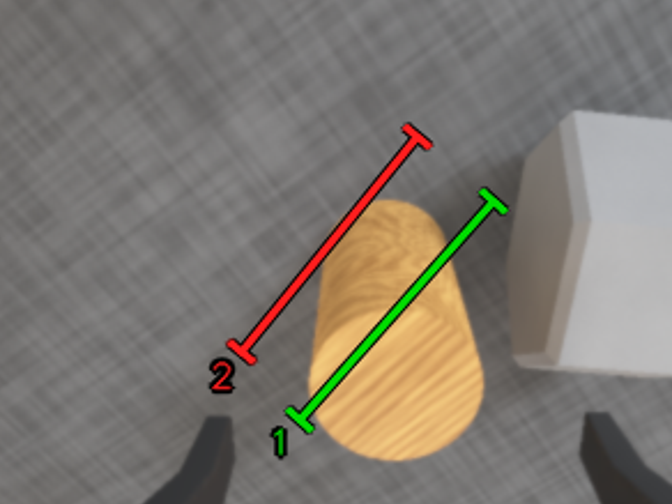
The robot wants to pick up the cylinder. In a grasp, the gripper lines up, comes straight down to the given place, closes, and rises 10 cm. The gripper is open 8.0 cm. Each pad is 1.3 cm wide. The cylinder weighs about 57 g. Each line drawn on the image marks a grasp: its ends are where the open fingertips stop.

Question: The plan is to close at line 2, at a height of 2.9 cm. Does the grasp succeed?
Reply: No.
